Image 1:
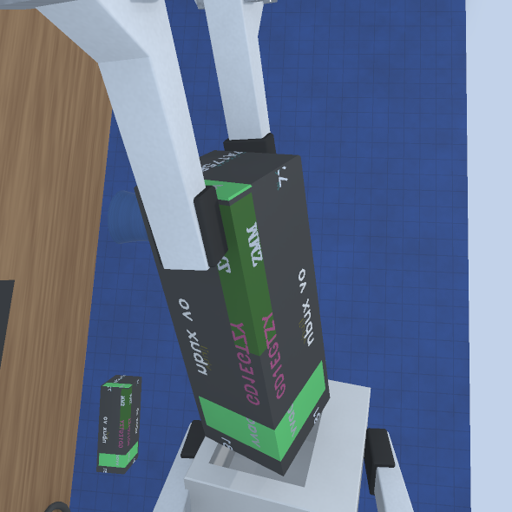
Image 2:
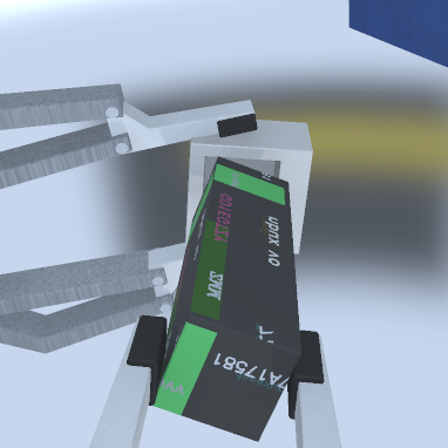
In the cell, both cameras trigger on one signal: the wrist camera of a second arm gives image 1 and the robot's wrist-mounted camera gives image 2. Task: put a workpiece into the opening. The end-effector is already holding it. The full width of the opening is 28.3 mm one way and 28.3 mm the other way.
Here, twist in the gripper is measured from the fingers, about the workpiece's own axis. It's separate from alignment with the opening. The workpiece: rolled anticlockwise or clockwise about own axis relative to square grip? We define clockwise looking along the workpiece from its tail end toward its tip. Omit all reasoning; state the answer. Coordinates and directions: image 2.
clockwise
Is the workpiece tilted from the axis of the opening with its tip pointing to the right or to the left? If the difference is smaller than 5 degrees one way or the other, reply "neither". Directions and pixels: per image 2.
neither
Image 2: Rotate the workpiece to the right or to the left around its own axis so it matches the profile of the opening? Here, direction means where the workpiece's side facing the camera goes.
left
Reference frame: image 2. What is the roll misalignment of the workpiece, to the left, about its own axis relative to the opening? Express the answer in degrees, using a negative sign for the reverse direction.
-16
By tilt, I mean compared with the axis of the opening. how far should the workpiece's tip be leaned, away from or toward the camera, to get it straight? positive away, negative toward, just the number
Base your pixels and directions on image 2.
-7°
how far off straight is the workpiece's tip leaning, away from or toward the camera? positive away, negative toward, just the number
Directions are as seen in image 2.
+7°
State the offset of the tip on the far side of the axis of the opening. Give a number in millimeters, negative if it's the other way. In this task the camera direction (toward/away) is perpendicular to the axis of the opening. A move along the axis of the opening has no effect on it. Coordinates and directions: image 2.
0
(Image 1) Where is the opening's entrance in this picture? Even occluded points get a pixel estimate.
(270, 431)
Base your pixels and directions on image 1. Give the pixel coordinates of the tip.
(269, 417)
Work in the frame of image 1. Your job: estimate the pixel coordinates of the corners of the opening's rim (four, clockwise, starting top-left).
(243, 388), (324, 404), (304, 487), (208, 463)
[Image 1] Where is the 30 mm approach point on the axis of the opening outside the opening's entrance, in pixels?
(268, 354)
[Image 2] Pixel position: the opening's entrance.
(240, 190)
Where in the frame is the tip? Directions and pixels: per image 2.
(240, 200)
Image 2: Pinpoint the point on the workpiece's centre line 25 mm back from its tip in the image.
(236, 240)
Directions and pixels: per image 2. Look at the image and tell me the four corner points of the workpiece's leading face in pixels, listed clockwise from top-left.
(218, 155), (288, 181), (261, 243), (192, 218)
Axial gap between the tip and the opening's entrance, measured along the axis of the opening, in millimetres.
6 mm
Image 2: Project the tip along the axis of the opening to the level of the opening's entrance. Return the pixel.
(240, 190)
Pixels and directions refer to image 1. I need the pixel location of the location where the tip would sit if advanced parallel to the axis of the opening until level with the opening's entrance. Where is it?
(270, 431)
